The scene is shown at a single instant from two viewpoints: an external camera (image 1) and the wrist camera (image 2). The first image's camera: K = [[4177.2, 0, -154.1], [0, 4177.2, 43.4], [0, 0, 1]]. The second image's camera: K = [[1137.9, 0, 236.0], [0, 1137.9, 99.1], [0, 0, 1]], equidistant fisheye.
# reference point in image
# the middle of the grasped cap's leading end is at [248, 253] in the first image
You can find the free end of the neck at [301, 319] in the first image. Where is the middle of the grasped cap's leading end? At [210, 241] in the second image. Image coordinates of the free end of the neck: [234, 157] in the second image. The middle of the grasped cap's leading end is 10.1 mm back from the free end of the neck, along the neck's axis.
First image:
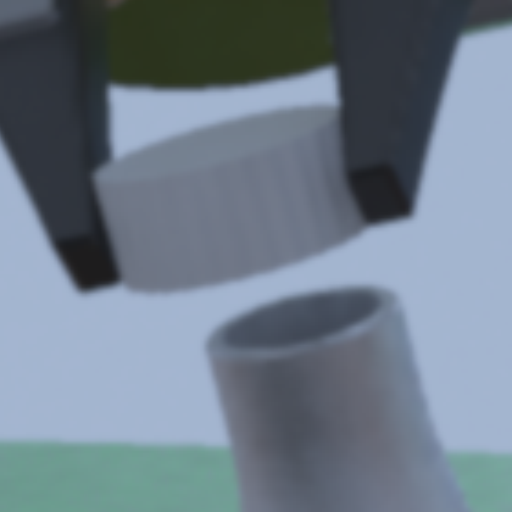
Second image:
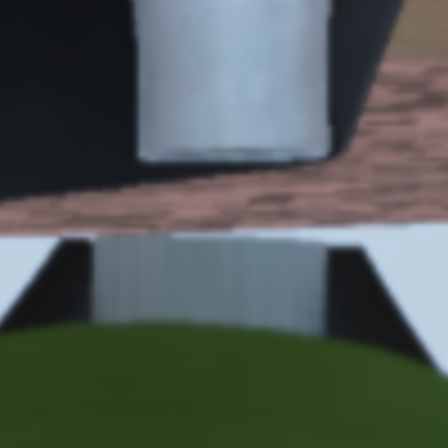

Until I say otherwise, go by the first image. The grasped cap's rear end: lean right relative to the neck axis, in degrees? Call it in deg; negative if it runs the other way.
-1

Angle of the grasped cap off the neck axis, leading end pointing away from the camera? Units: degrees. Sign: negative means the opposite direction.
-4

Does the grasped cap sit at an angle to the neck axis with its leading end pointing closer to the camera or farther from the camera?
Closer

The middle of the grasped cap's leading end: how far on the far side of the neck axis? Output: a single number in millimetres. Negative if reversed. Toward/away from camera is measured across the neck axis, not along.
-3.9

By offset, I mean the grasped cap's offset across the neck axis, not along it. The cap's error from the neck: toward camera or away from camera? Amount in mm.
Toward camera, 3.9 mm.
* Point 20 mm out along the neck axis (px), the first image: [259, 154]
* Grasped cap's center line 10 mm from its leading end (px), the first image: [224, 168]
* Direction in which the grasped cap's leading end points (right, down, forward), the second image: [0.02, -0.98, 0.17]
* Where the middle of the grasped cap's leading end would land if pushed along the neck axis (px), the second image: [209, 160]
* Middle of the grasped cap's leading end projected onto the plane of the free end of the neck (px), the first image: [269, 337]

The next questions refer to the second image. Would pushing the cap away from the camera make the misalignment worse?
Yes
